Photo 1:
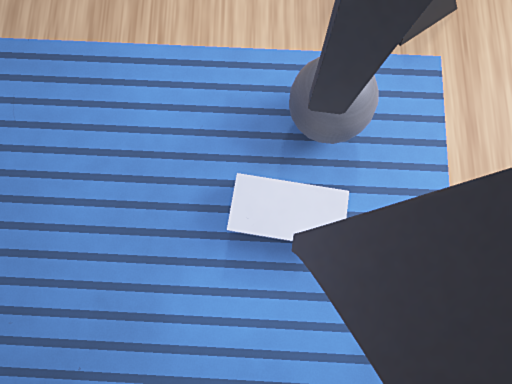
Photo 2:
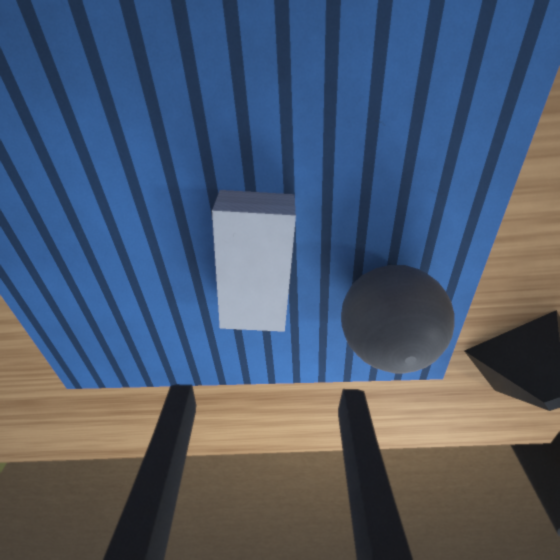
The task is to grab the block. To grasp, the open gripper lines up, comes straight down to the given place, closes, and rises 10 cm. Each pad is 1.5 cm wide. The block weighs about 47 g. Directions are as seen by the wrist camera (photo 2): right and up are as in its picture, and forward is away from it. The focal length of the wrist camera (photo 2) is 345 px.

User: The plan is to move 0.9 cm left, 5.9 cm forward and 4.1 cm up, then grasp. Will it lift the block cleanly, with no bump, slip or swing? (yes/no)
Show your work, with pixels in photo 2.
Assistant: Open fingertips: [206, 277] and [303, 280]
Their height above the table: 1.1 cm
Way in: clear.
The fingers overlap it by 1.0 cm from their tips.
Width at the pads: 3.4 cm
Once gripped, the pads press on it head-on.
Weight: about 47 g
Center of mass: [254, 265], 0.8 cm horizontally from the middle of where it's gripped
The pads can hold that.
Answer: yes
